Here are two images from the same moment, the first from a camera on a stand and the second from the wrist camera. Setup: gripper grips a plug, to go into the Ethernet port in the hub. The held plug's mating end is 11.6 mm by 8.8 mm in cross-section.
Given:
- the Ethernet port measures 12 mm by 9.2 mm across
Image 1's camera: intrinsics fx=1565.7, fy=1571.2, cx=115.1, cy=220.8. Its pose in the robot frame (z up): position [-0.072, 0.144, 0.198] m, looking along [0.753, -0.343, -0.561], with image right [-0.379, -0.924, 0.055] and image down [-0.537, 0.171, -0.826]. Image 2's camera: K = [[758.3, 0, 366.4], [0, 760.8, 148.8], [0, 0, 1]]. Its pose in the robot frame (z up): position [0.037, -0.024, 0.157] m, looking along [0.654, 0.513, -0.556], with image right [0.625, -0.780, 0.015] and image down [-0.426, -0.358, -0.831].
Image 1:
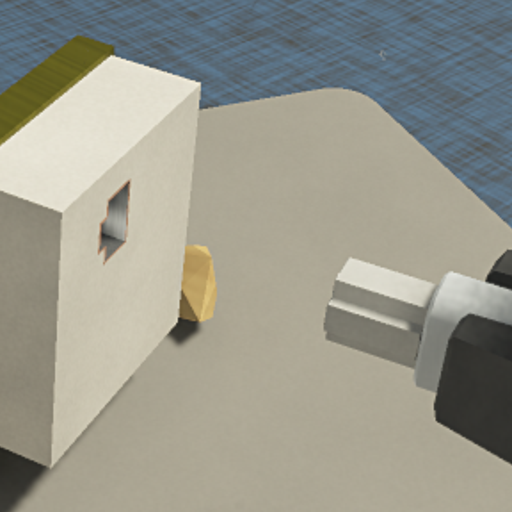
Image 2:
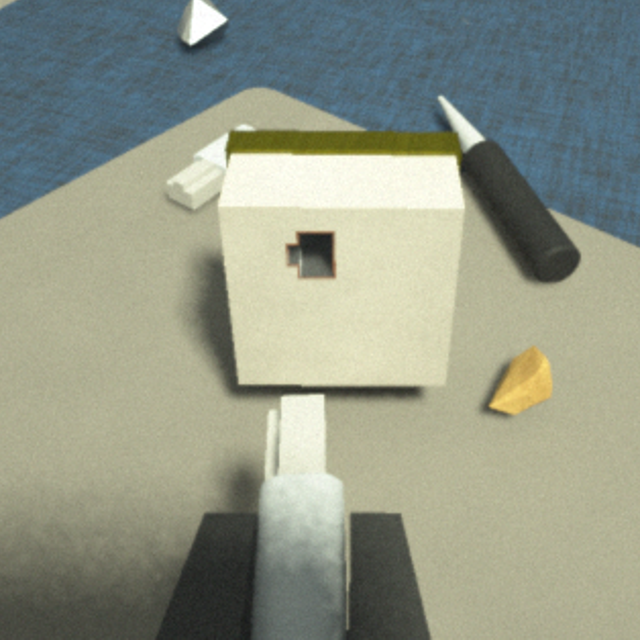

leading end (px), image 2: (304, 417)
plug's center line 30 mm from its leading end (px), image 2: (301, 618)
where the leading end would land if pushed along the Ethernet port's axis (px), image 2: (316, 254)
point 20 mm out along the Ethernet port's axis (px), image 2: (310, 329)
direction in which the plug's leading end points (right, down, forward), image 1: [-0.90, -0.29, 0.33]
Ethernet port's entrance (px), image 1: (117, 221)
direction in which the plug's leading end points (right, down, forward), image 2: [-0.06, -0.56, 0.83]

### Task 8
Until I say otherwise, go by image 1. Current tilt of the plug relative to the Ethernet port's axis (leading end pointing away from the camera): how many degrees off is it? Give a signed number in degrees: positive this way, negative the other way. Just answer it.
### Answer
-2.5

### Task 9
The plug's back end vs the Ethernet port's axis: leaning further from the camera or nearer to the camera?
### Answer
further
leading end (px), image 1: (336, 298)
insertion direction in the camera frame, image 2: [0.00, -0.56, 0.83]
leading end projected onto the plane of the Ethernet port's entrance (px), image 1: (117, 220)
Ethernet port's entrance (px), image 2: (316, 255)
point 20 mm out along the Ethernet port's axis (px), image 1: (226, 260)
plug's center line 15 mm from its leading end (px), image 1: (429, 328)

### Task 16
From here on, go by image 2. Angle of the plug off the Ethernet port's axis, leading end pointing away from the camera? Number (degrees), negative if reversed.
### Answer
0.0
